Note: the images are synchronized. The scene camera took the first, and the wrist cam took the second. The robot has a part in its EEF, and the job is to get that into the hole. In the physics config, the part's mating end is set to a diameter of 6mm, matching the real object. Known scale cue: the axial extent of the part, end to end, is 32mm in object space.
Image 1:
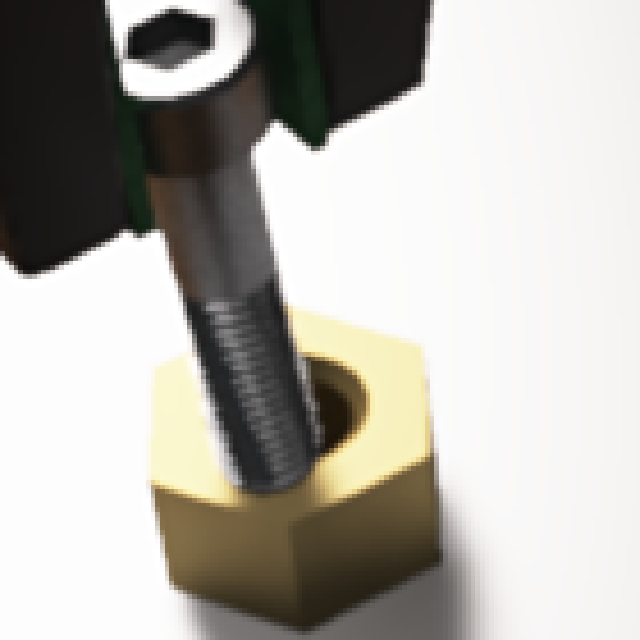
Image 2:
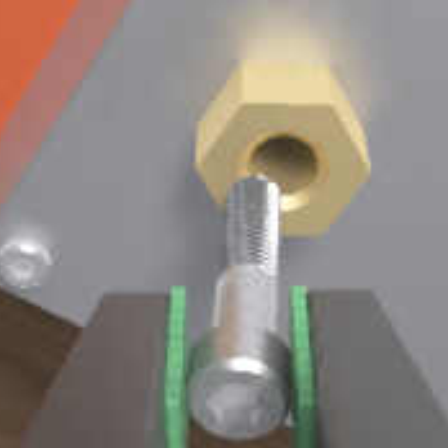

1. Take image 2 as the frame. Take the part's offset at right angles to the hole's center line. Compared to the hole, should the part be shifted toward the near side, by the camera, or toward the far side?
Toward the near side, 2.8 mm.
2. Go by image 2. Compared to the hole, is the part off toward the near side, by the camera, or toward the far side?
Toward the far side, 2.8 mm.
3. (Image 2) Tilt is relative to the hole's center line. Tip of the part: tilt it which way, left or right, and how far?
4° to the left
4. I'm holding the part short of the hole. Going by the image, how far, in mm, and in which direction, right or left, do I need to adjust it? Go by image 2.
3.2 mm, right
